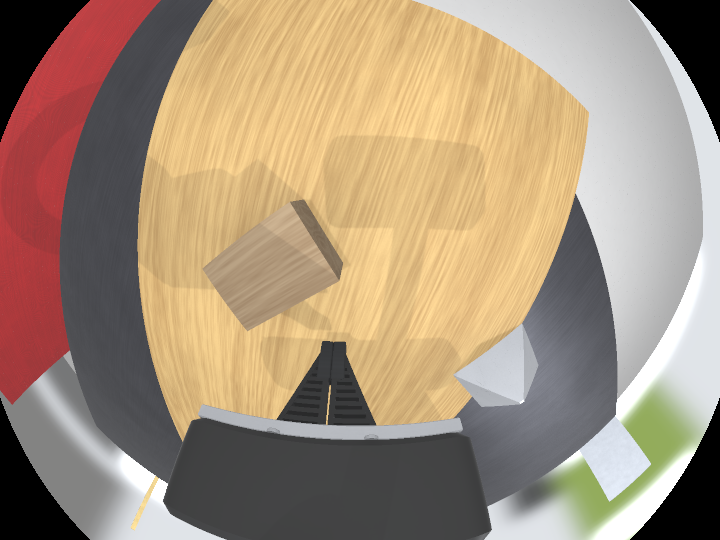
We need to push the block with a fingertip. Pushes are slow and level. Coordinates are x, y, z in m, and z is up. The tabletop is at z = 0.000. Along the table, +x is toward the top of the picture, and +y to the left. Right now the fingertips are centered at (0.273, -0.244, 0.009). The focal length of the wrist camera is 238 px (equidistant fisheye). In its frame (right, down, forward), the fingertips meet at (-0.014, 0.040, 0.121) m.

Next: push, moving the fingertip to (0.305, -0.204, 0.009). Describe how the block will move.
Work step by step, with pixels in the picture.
The push goes from (334, 345) to (251, 289).
In the picture, it goes mostly left.
The center of mass is at (272, 265).
The push's line passes below the center of mass.
Pushing left, below the center of mass, turns it clockwise.
Answer: It slides, and turns clockwise by about 30° (seen from above).

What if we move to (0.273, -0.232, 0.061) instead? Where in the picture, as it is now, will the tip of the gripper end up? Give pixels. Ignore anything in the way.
(288, 425)

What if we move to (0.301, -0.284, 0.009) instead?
(414, 296)

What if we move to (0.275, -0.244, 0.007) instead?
(334, 339)

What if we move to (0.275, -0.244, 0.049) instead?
(325, 398)

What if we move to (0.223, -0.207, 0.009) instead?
(284, 400)
